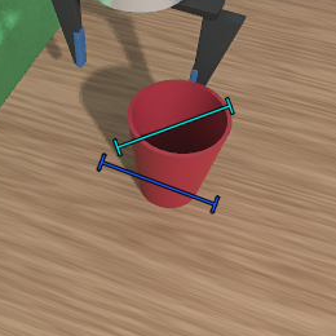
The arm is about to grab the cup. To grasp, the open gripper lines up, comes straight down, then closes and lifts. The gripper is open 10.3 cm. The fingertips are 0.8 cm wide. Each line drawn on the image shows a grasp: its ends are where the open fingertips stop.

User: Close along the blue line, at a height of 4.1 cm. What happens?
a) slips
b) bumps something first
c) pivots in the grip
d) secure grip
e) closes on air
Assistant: a
